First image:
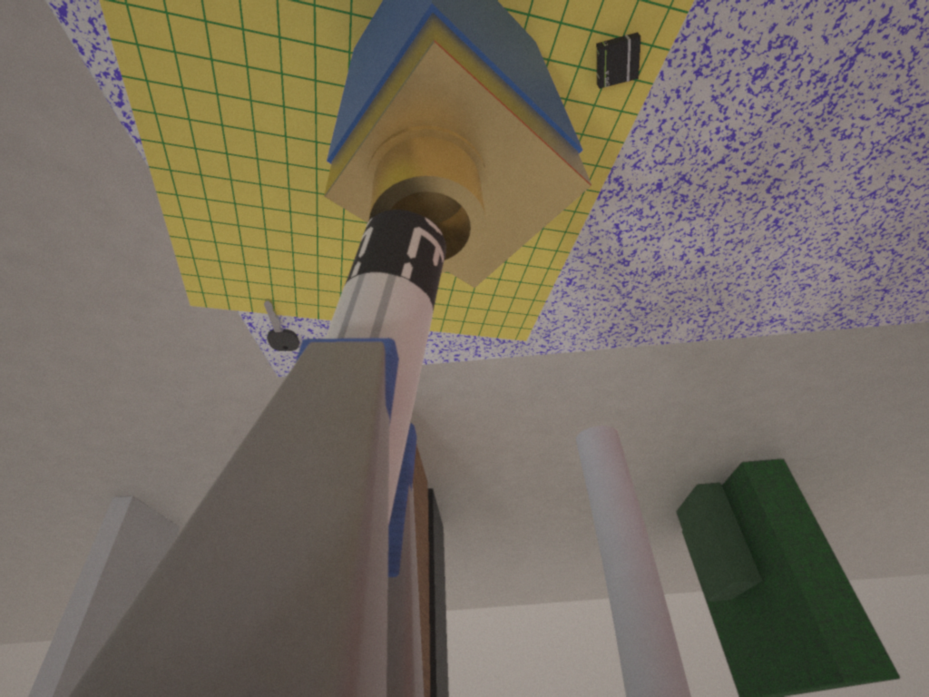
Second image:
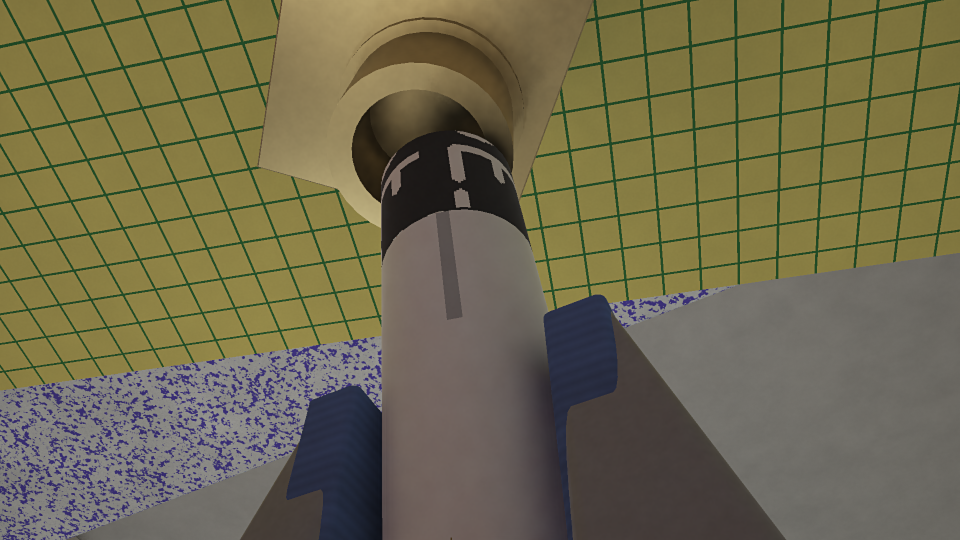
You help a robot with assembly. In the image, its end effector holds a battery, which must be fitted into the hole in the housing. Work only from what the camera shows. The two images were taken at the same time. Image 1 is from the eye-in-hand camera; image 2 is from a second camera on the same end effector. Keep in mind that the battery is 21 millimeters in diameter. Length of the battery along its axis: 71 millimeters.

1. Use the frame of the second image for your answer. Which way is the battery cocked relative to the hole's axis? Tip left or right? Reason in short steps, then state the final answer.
Tip at (447, 188)
50 mm back along its center line: (481, 446)
If it were straight, that would be at (411, 403)
The difference has a component of 80.9 px right
At about 9.65 px/mm, that's 80.9 / 9.65 = 8.4 mm
Its tail end leans asin(8.4 / 50) = 10° that way, so its tip points left
=> left

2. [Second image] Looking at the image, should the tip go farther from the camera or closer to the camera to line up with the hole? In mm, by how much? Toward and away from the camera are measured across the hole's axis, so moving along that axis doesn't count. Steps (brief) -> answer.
The second image: tip at (447, 188), hole at (419, 156)
The first image: tip at (405, 242), hole at (428, 229)
Let g be the gap along the axis, d the offset away from the second image's camera, and s the offset to the right in the second image
s ≈ 5.3 mm
In the second image it looks 3.6 mm out along the axis: 0.4 g + 0.91 d - 0.05 s = 3.6
In the first image it looks 3.2 mm out along the axis: 0.59 g - 0.46 d + 0.66 s = 3.2
Solving: g = 2.1 mm, d = 3.3 mm
=> 3.3 mm closer

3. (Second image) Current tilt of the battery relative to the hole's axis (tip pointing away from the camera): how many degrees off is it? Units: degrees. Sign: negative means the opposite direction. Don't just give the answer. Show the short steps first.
If it were straight, the battery would be seen about 26° from end-on
It's seen about 33° from end-on
Its tail end leans 33 - 26 = 7° farther from the camera, so its tip points closer to the camera
=> -7
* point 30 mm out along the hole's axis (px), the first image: (429, 315)
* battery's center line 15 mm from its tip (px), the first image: (393, 285)
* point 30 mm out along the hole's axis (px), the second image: (394, 252)
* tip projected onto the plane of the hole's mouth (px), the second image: (448, 182)
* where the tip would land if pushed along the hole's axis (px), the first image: (405, 237)

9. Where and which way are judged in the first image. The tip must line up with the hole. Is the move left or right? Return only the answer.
right

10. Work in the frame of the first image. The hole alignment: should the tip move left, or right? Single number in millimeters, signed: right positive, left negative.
5.7
